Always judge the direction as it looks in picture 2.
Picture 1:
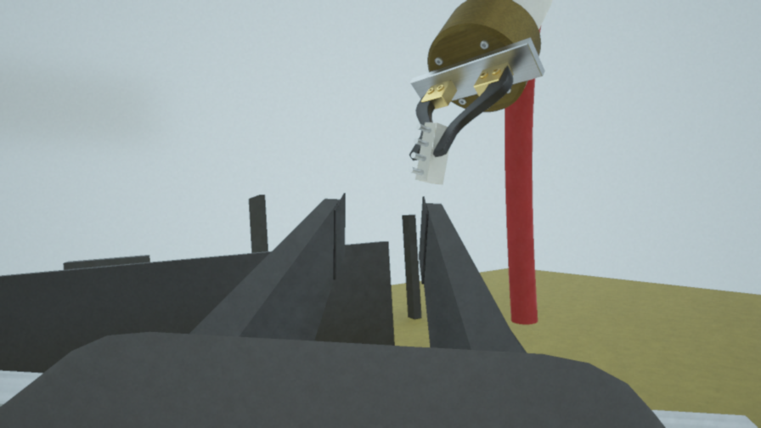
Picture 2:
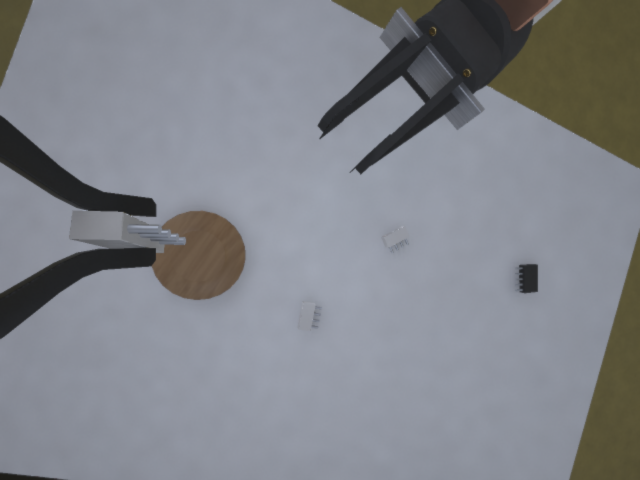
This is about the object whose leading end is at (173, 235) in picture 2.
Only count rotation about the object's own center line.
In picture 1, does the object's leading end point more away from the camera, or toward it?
Toward
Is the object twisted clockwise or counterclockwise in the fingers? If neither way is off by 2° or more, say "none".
Clockwise
